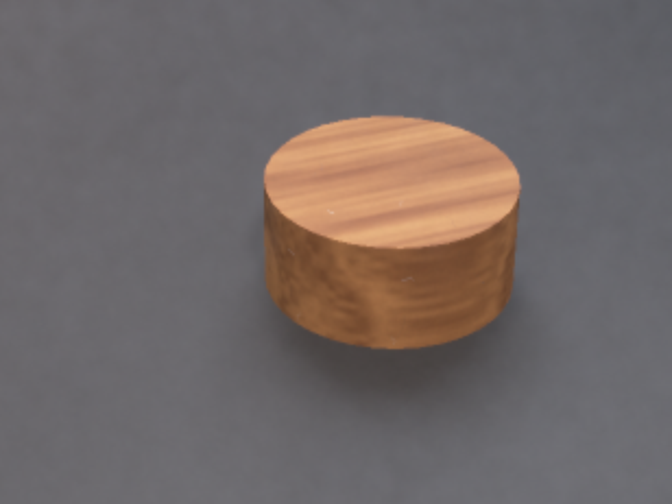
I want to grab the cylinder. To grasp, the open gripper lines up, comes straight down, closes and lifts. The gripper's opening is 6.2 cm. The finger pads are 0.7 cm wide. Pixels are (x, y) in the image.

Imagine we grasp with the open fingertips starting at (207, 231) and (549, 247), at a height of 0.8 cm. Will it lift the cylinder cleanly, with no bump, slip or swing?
Yes
